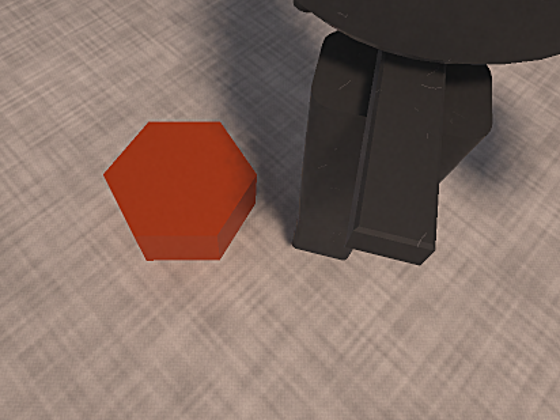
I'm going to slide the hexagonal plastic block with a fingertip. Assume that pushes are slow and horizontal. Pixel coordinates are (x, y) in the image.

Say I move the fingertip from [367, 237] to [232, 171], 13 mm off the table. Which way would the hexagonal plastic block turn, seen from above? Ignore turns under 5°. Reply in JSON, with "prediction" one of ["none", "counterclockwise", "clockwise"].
{"prediction": "counterclockwise"}
